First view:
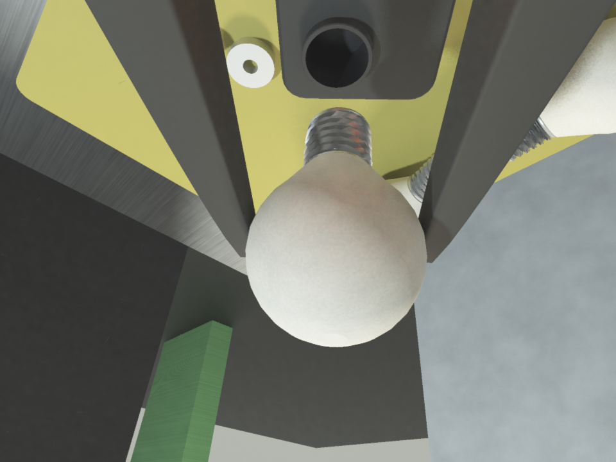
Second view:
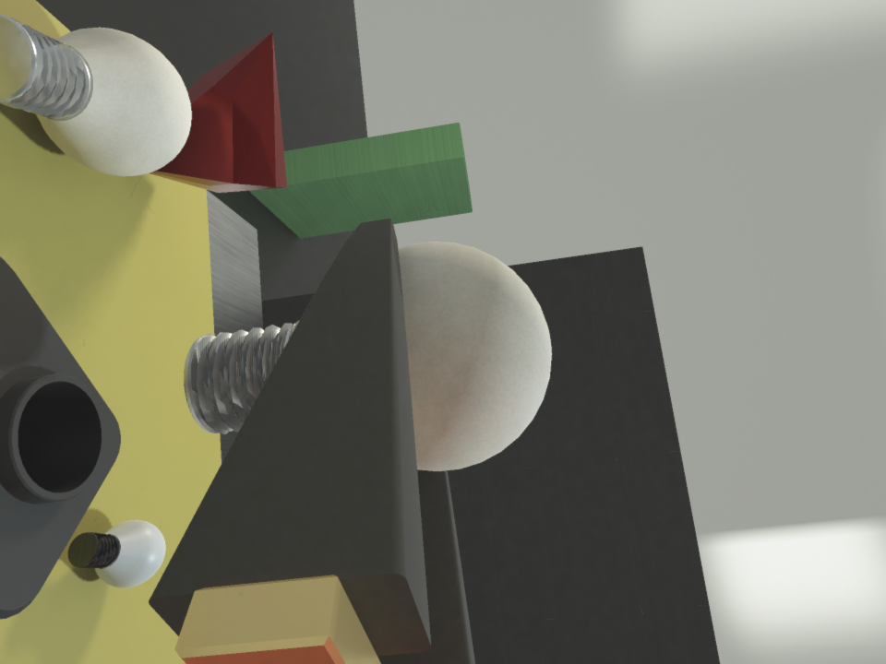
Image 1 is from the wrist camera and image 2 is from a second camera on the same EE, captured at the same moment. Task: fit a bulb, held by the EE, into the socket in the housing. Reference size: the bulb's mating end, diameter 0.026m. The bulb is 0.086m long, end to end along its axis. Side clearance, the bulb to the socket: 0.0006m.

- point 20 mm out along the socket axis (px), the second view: (140, 426)
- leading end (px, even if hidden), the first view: (338, 132)
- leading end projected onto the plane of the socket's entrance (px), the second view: (81, 401)
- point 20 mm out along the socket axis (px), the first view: (335, 87)
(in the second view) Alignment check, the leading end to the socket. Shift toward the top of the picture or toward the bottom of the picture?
down
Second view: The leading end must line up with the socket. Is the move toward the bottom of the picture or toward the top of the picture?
down
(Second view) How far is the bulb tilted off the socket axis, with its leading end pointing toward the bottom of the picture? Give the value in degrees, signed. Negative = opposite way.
0
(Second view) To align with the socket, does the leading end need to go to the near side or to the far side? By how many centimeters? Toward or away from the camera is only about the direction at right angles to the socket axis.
0.72 cm to the near side
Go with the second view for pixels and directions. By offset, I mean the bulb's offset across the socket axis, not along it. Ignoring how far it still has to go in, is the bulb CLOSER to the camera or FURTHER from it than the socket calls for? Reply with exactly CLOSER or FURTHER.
FURTHER
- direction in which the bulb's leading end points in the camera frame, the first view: [0.06, -0.80, 0.60]
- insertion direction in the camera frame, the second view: [-0.99, 0.13, 0.09]
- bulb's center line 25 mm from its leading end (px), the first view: (337, 177)
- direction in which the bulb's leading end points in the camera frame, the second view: [-0.99, 0.13, 0.09]
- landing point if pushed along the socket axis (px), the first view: (339, 82)
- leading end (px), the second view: (209, 384)
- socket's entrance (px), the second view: (63, 436)
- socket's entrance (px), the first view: (336, 59)
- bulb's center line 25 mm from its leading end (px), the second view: (304, 372)
